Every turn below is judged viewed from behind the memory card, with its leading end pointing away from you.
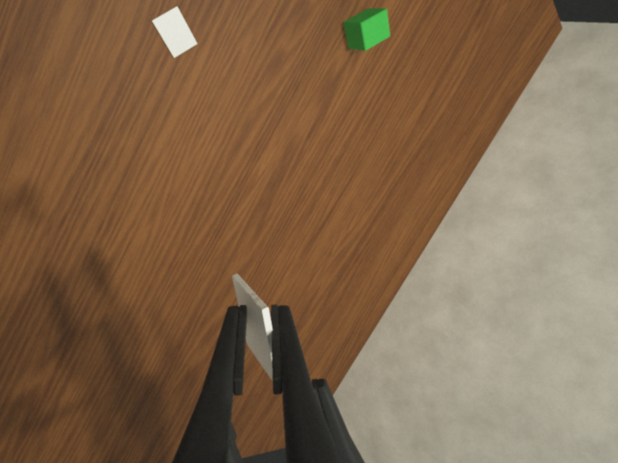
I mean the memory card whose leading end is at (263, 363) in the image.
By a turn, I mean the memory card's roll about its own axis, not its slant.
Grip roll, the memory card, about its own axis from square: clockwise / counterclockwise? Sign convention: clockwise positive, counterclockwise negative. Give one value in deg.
-27
